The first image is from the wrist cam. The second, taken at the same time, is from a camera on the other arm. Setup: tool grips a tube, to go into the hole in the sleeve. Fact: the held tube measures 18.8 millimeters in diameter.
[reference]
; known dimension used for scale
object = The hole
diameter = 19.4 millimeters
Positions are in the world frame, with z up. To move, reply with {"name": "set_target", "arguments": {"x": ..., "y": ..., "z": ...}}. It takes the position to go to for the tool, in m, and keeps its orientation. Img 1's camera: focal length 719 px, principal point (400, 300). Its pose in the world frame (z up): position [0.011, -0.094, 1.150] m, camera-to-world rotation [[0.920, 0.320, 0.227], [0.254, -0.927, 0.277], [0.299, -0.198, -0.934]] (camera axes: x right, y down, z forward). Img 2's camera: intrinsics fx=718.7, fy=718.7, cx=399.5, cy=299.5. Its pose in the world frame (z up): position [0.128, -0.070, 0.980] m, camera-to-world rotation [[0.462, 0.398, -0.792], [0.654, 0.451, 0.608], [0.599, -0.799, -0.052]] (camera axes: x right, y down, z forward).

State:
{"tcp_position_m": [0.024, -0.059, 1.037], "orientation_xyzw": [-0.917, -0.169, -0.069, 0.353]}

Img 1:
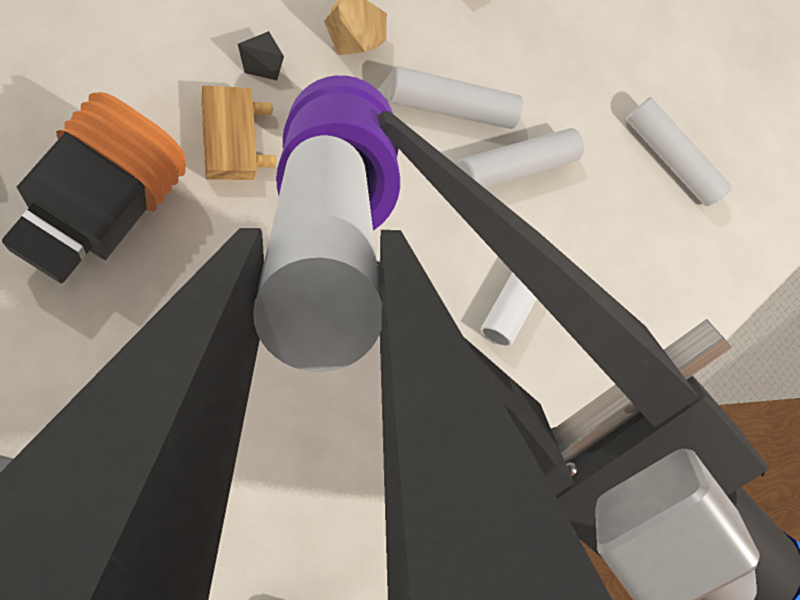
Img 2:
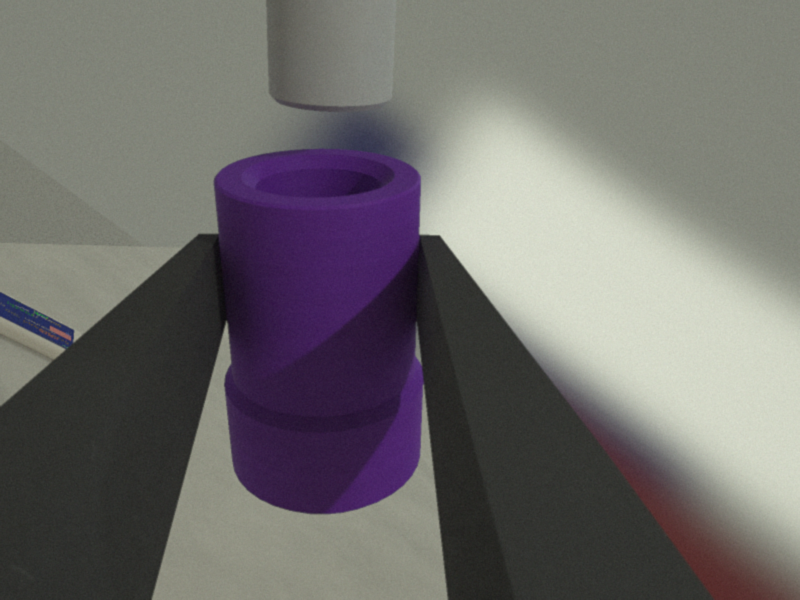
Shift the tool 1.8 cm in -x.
{"name": "set_target", "arguments": {"x": 0.006, "y": -0.059, "z": 1.037}}
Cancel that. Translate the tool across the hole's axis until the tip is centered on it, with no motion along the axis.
{"name": "set_target", "arguments": {"x": 0.029, "y": -0.062, "z": 1.034}}
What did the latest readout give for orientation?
[-0.917, -0.169, -0.069, 0.353]
